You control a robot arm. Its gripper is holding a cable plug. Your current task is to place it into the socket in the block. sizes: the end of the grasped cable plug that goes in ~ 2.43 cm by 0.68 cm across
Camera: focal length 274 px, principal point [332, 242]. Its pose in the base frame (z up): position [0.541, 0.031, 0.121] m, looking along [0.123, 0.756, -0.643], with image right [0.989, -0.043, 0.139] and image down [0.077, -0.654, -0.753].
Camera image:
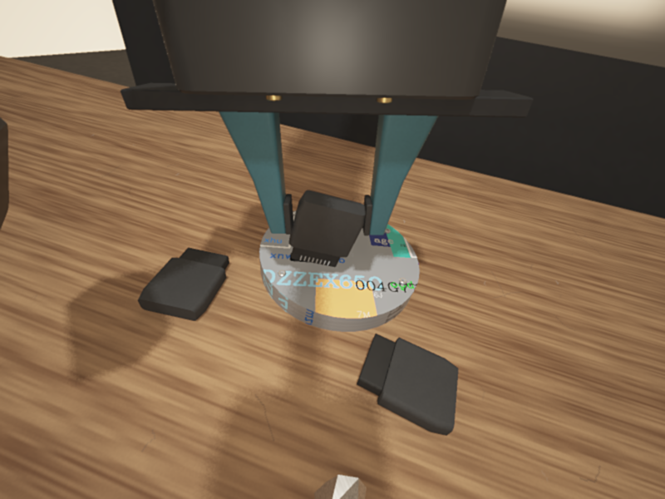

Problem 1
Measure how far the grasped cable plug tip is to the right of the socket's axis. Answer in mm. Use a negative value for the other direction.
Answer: 1.2
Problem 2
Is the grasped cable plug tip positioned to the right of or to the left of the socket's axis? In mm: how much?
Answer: 1.2 mm right
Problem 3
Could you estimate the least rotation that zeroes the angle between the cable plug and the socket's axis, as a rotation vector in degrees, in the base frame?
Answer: [-6, -8, 0]
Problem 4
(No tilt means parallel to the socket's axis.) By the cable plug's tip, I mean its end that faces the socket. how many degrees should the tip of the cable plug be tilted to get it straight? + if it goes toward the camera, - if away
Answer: +5°
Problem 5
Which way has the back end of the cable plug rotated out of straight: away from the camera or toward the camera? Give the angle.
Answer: Toward the camera, 5°
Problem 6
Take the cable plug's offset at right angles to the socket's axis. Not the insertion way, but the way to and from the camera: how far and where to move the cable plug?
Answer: 8.9 mm farther from the camera
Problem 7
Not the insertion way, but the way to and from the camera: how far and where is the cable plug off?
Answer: 8.9 mm too close to the camera
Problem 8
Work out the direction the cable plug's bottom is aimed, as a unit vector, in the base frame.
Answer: [-0.14, 0.11, -0.98]
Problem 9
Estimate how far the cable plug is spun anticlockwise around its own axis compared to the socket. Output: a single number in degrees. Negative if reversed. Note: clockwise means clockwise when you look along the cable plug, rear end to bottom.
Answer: -2
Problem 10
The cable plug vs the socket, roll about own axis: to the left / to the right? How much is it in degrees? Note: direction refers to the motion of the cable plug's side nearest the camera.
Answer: 2 degrees left
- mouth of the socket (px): [312, 258]
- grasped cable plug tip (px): [314, 258]
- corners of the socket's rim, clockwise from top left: [290, 252], [333, 255], [333, 264], [289, 261]
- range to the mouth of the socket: 15.7 cm
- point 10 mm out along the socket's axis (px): [313, 244]
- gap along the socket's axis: 8.5 mm
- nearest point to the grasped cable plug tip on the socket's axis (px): [313, 247]
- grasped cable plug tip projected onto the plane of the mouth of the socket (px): [312, 269]
